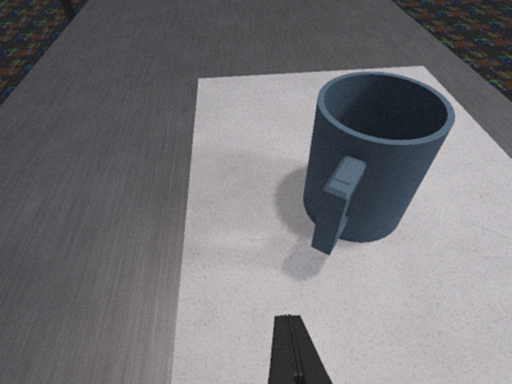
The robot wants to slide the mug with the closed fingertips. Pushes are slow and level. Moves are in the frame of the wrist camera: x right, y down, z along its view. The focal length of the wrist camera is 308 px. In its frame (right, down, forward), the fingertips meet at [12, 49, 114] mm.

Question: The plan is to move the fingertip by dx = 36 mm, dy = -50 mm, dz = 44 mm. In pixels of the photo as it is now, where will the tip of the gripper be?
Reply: [349, 189]

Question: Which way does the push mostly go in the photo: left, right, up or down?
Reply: up

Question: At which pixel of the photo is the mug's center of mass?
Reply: [359, 172]

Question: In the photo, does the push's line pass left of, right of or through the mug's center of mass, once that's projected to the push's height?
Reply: Through it

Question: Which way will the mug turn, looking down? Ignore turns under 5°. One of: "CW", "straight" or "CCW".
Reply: straight

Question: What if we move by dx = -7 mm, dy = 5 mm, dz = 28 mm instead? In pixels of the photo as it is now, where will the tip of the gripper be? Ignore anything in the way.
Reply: [266, 309]

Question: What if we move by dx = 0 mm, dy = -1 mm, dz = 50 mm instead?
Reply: [277, 281]

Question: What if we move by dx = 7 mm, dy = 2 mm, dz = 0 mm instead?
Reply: [307, 329]

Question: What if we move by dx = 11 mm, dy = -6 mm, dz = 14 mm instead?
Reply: [309, 295]

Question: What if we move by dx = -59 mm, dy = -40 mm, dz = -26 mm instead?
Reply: [90, 223]

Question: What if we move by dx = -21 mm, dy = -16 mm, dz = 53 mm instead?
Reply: [238, 251]

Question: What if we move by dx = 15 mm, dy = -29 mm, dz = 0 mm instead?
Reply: [328, 245]

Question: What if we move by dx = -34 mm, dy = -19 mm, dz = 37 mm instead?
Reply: [211, 252]
